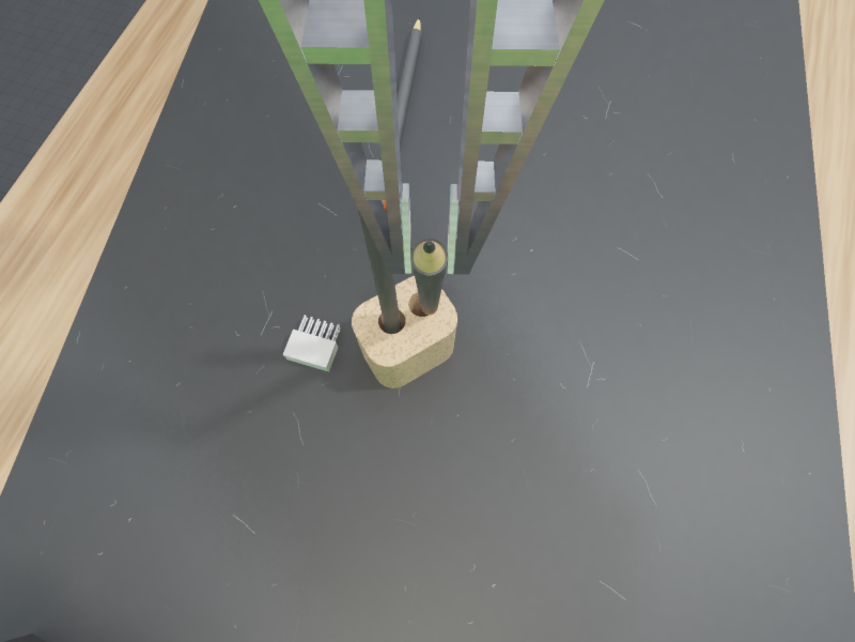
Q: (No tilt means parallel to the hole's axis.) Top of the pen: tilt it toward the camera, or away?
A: Away

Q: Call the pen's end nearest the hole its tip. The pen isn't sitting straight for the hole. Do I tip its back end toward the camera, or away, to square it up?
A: Away

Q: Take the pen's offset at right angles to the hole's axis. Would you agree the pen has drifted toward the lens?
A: Yes

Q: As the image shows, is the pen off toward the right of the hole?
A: Yes

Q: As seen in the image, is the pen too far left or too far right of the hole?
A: Too far right

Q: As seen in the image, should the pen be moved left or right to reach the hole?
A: Left
